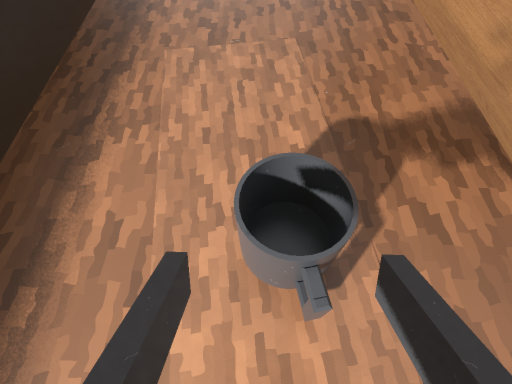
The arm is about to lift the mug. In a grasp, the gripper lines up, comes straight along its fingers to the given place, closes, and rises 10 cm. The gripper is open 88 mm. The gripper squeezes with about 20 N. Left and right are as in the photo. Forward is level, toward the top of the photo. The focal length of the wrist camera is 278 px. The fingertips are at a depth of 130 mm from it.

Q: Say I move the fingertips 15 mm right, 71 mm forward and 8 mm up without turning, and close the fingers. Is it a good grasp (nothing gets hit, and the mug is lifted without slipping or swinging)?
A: No.

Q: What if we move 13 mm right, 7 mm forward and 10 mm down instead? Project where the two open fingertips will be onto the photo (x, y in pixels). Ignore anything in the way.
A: [221, 263] and [394, 266]

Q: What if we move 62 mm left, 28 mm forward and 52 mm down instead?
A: [121, 252] and [249, 254]

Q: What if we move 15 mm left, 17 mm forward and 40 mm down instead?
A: [182, 262] and [323, 264]

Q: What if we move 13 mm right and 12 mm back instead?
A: [214, 298] and [413, 302]
